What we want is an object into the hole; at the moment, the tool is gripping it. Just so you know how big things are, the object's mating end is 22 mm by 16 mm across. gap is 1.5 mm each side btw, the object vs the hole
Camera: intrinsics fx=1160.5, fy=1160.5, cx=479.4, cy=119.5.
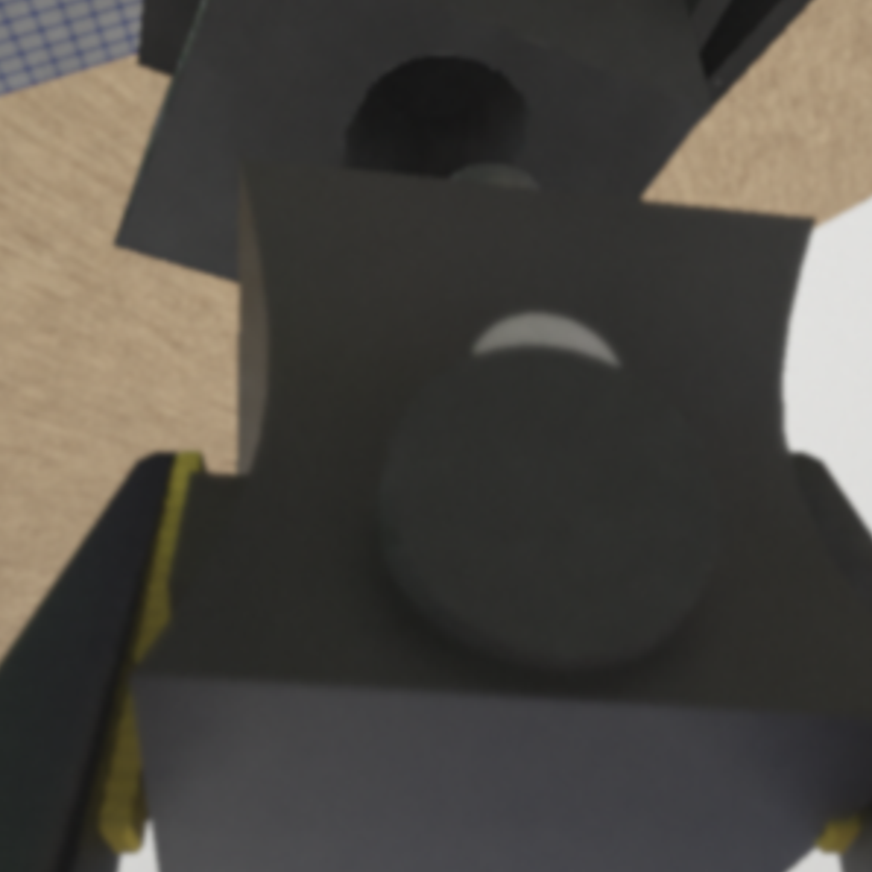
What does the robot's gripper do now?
Swing the object's tail end 4° towards the camera, pivoting on its tip. Roll it 17° clockwise, as seen from its tail end. Shift the object 6.2 mm left. Then slide it straight in.
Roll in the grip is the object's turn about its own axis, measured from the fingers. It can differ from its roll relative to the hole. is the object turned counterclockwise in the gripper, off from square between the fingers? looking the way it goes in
no
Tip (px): (487, 208)
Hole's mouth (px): (433, 143)
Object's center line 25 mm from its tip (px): (488, 408)
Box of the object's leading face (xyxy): [438, 163, 537, 250]
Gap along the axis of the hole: 9.9 mm
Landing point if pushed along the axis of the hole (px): (486, 149)
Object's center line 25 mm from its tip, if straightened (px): (490, 397)
